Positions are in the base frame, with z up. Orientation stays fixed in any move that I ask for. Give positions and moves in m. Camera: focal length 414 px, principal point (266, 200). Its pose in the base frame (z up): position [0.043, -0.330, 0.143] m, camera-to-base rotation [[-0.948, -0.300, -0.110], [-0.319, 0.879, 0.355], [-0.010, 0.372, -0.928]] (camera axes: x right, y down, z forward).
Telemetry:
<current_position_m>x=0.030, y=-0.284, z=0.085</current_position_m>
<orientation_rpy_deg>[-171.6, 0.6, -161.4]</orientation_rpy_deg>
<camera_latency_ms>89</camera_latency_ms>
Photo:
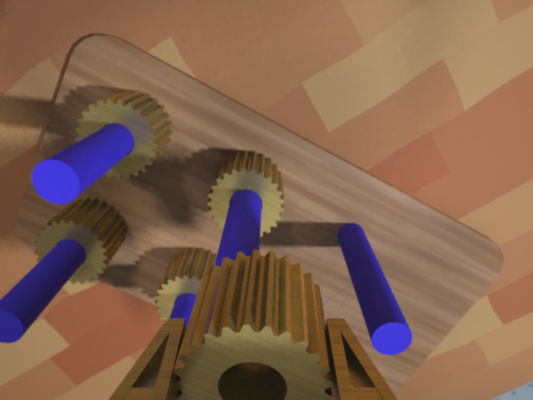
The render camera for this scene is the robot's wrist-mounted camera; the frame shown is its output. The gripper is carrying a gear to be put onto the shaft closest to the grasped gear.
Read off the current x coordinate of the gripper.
0.030 m
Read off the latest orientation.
[-171.6, 0.6, -161.4]
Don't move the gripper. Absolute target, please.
x=0.030, y=-0.284, z=0.085
